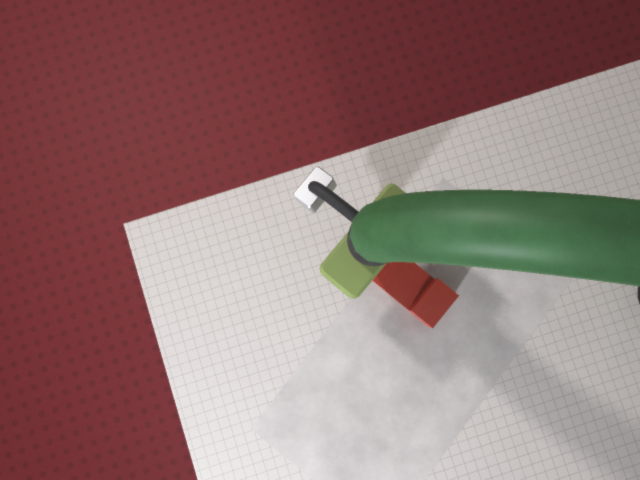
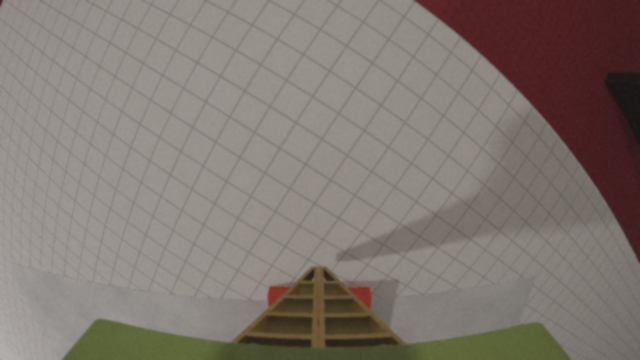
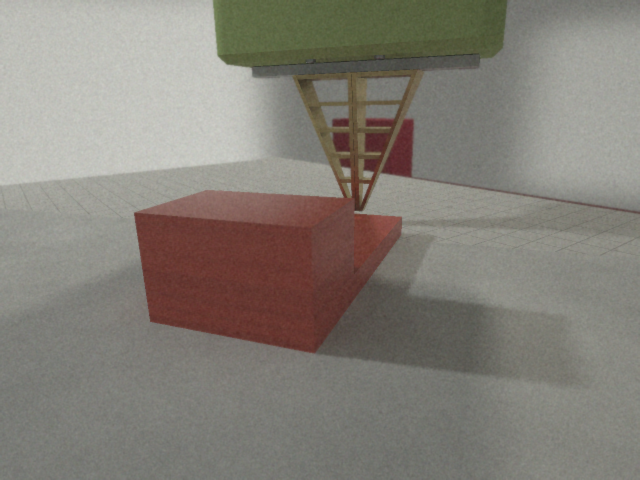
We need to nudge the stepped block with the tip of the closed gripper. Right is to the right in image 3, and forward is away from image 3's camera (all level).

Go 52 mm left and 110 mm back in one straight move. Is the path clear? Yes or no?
No
